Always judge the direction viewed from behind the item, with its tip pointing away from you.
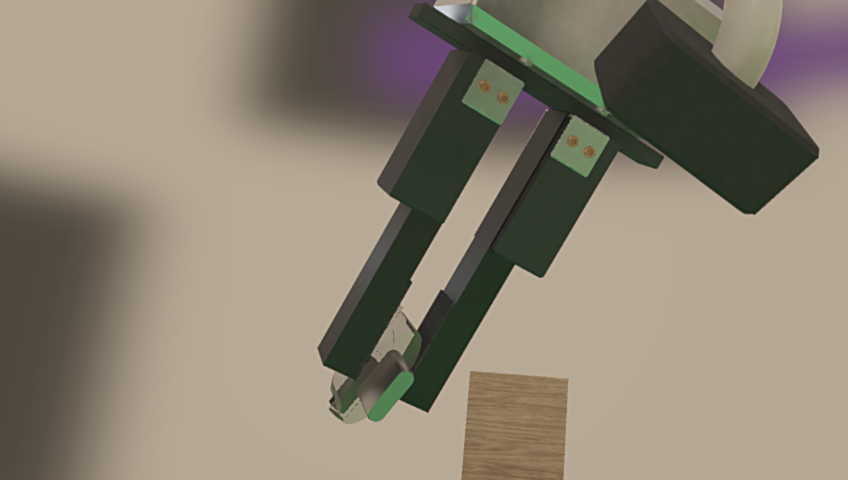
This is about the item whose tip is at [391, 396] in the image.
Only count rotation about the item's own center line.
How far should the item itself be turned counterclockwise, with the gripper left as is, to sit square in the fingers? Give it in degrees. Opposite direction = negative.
-10.5
